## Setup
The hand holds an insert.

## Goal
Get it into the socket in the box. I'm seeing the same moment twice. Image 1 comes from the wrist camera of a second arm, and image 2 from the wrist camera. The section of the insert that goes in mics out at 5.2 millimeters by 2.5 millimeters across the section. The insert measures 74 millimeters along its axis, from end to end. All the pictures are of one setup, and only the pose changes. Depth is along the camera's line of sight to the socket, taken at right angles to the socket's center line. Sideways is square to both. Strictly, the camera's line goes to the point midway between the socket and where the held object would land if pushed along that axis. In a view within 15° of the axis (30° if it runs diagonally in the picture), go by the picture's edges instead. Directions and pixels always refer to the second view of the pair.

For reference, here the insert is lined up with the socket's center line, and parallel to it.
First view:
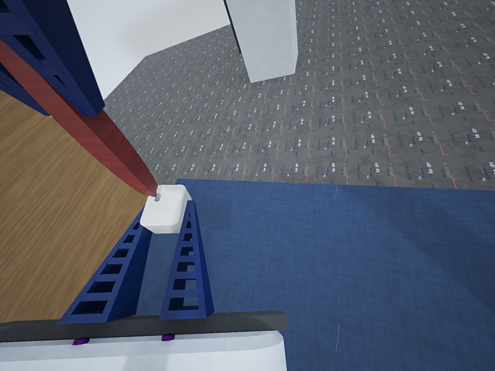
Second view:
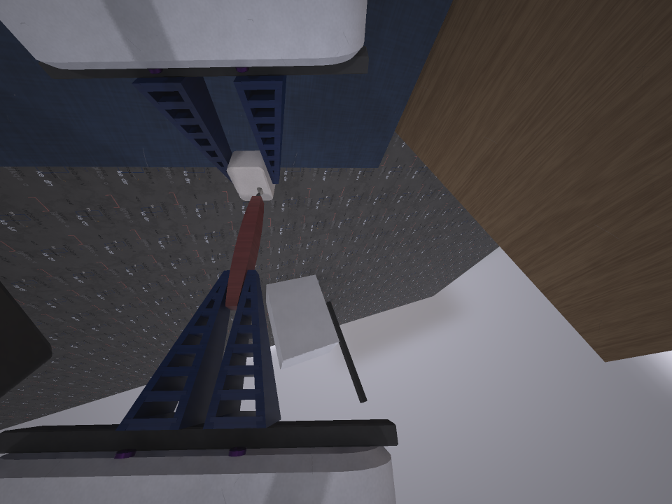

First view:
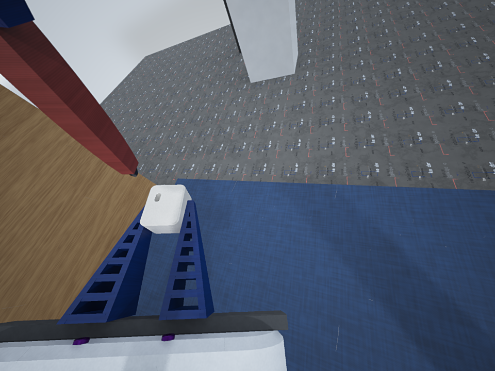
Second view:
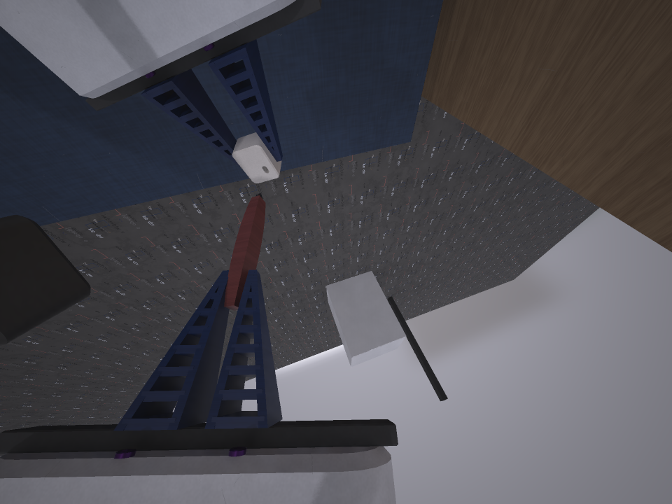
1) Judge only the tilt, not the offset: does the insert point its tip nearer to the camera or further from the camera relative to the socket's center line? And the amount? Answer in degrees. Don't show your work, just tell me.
0°

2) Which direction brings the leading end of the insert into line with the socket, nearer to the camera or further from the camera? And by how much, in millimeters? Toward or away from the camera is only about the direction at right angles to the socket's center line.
further, 0.1 mm
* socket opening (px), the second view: (265, 169)
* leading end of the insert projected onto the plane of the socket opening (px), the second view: (265, 169)
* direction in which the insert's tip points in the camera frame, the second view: [-0.01, -0.85, 0.52]
